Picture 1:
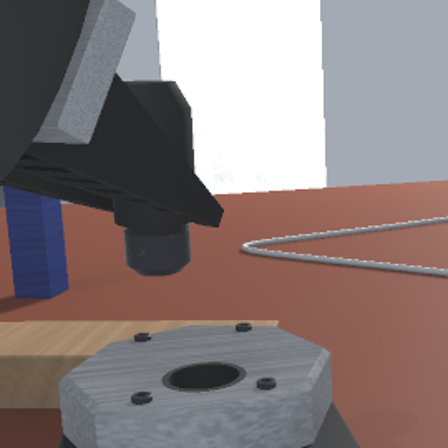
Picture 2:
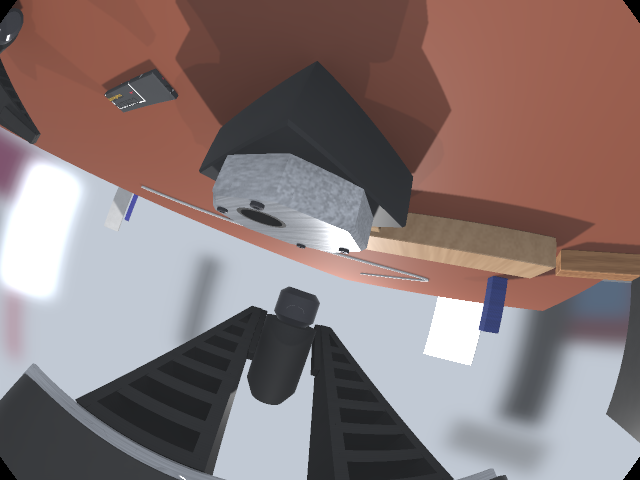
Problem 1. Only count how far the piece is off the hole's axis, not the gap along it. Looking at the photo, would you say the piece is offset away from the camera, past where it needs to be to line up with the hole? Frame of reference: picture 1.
Yes
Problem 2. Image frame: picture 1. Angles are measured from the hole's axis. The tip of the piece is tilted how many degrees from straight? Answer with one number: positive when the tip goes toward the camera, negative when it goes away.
-3.3°
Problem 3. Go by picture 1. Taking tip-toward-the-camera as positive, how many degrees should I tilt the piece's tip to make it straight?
3.3 degrees
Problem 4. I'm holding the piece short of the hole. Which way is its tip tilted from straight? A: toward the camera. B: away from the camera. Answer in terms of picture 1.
B
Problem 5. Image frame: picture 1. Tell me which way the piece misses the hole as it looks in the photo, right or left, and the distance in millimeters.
Left, 9.4 millimeters
